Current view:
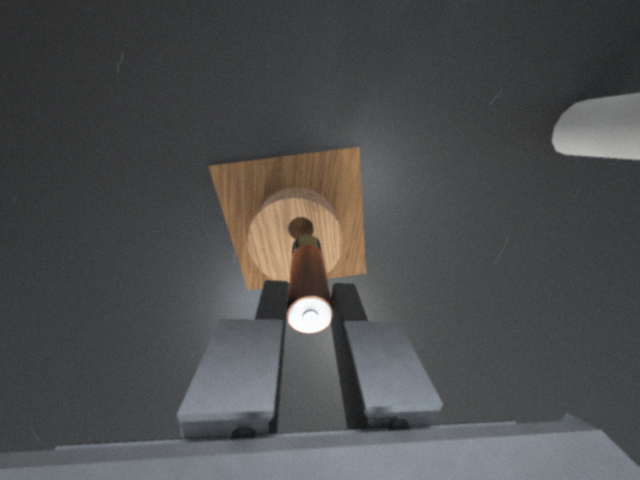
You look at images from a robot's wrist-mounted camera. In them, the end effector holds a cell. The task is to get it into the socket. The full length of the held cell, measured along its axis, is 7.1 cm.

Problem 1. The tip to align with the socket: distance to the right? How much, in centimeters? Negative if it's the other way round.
-0.46
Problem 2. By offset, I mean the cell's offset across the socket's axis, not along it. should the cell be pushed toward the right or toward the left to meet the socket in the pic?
toward the left
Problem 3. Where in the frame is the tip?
(306,247)
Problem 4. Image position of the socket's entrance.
(301,229)
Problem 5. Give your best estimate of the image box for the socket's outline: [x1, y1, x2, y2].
[288, 216, 313, 240]
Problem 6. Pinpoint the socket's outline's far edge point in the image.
(301,240)
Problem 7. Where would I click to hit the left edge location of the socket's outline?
(288,229)
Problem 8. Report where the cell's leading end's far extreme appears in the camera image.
(306,260)
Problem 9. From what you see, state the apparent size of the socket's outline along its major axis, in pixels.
26
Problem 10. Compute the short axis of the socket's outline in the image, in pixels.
24
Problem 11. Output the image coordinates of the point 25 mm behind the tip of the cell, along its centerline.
(307,265)
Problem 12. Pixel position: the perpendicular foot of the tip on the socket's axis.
(300,244)
